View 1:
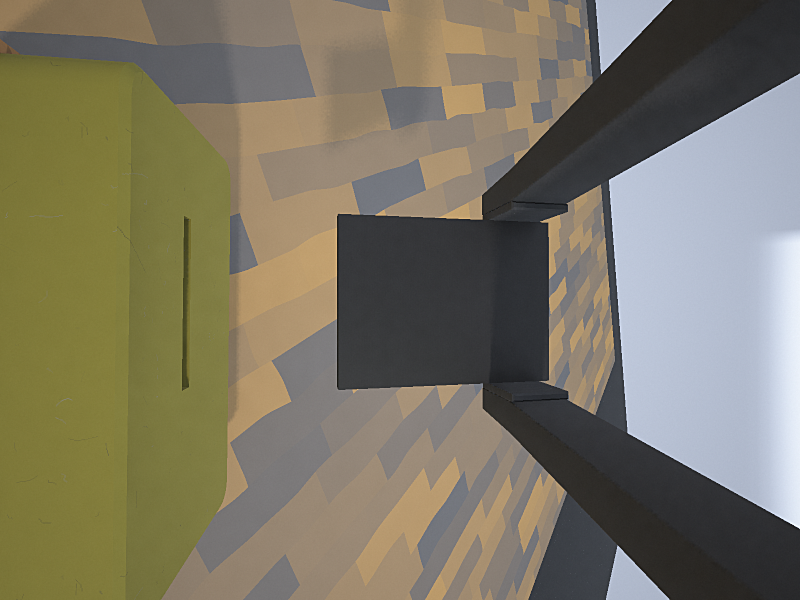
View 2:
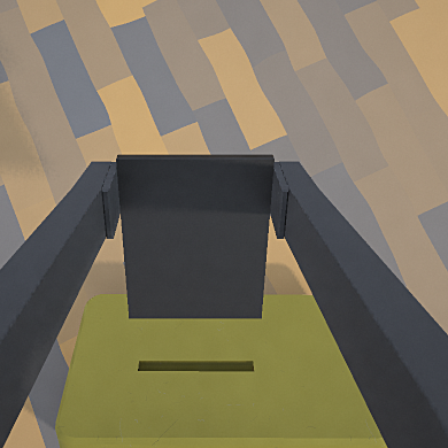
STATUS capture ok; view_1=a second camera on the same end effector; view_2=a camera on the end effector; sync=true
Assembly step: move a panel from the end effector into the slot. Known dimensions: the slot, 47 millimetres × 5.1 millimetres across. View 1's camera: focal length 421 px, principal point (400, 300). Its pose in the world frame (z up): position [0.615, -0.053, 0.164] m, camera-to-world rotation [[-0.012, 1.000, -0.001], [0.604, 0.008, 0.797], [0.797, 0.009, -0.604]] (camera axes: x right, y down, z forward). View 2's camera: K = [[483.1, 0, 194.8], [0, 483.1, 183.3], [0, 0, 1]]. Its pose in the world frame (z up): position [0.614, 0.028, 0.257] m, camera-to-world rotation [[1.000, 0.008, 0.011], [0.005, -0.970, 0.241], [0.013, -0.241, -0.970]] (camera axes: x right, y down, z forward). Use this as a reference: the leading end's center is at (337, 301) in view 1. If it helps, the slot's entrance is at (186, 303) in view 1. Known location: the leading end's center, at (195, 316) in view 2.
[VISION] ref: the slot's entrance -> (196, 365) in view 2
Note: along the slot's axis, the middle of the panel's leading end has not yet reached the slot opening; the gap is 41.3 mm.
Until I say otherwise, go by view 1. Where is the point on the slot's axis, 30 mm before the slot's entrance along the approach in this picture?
(298, 304)
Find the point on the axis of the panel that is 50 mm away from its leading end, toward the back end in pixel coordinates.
(515, 301)
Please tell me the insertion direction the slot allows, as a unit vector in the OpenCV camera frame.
[-0.99, -0.01, -0.11]
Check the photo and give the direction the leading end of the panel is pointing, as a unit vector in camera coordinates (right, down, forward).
[-0.98, 0.00, -0.21]
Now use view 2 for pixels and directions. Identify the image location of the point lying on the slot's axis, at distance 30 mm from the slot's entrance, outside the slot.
(197, 314)
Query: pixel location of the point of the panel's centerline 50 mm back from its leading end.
(195, 186)
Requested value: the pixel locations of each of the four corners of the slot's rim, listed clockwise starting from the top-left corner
(139, 360), (252, 360), (254, 371), (137, 371)
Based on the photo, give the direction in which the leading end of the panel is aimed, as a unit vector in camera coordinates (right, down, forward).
[0.00, 0.89, 0.45]
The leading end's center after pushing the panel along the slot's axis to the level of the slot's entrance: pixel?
(193, 390)
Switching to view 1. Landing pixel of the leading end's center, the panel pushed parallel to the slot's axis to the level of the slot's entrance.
(169, 299)
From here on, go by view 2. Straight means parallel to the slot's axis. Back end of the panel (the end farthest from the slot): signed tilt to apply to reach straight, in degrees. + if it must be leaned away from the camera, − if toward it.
-6°
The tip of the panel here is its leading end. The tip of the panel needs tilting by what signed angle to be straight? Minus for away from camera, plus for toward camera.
-6°
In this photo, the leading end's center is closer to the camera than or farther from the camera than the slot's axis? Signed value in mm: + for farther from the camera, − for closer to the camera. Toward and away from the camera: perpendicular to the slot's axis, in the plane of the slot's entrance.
-11.1
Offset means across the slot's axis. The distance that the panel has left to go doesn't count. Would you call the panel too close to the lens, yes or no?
Yes
